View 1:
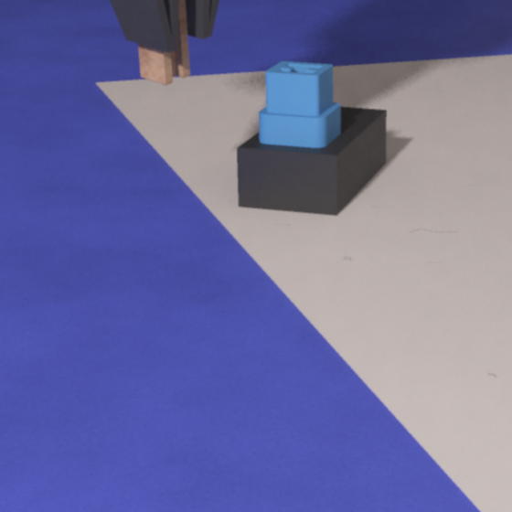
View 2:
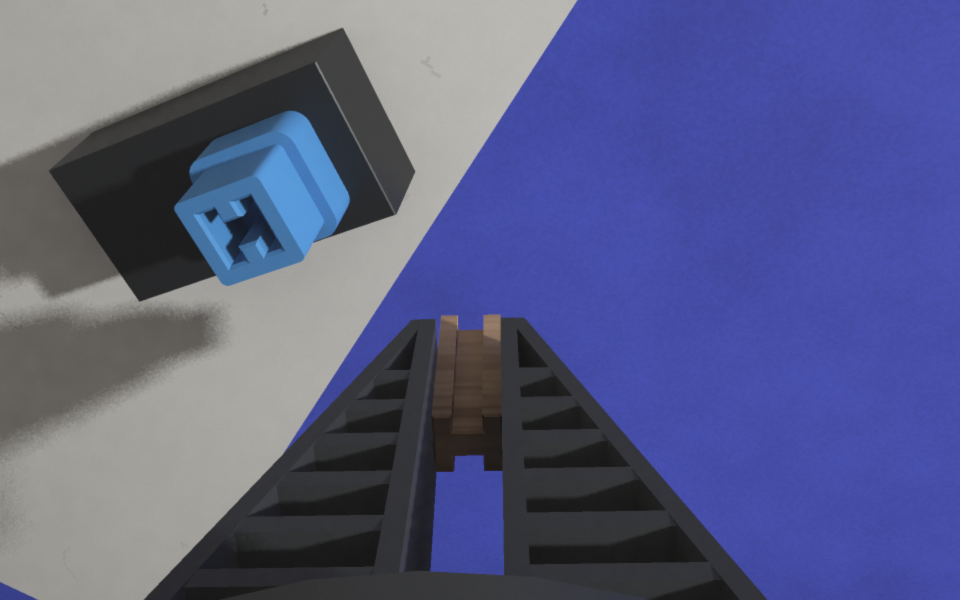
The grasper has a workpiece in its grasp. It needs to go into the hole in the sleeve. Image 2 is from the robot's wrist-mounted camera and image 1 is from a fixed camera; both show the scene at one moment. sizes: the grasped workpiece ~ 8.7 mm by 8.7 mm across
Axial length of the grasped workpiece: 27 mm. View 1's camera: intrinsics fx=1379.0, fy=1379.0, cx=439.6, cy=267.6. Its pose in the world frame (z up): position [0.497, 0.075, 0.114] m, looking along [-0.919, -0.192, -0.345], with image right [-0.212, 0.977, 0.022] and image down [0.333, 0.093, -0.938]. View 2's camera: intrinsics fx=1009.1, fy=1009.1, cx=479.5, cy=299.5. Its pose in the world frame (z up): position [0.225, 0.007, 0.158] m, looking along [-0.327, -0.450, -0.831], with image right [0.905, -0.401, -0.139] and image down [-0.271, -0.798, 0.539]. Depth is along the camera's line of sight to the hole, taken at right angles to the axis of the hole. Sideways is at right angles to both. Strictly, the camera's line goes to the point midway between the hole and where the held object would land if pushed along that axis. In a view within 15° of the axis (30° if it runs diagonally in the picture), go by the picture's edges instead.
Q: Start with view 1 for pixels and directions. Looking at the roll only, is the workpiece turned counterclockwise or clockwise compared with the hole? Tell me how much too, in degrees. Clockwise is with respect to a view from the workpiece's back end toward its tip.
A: 22 degrees clockwise
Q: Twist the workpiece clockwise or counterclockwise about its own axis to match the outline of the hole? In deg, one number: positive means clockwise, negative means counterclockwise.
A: -22
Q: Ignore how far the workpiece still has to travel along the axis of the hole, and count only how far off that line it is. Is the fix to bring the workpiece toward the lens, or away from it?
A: Away from the lens, 14.0 mm.
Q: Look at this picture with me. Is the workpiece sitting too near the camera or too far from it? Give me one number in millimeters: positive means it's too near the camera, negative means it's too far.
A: +14.0 mm
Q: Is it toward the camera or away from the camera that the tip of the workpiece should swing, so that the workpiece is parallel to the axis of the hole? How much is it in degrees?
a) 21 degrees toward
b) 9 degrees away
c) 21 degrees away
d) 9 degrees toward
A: d
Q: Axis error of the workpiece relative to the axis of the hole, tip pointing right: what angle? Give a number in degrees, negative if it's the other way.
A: +1
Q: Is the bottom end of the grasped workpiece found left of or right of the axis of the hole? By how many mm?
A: 34.7 mm left
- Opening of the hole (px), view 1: (299, 68)
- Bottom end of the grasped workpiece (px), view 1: (165, 76)
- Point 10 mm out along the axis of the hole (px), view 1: (299, 31)
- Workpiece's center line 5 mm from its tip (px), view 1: (164, 58)
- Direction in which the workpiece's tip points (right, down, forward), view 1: [-0.03, 0.87, 0.49]
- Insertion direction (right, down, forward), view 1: [-0.02, 0.94, 0.35]
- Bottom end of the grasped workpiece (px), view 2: (471, 340)
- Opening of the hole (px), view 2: (239, 233)
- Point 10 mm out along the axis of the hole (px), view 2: (215, 268)
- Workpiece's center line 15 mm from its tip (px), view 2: (469, 394)
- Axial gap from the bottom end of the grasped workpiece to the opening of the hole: 1.1 mm
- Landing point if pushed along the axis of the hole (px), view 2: (472, 335)
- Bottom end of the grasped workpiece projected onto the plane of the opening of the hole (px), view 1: (165, 81)
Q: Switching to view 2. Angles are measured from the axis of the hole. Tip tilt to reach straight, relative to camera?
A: 8° toward the camera.
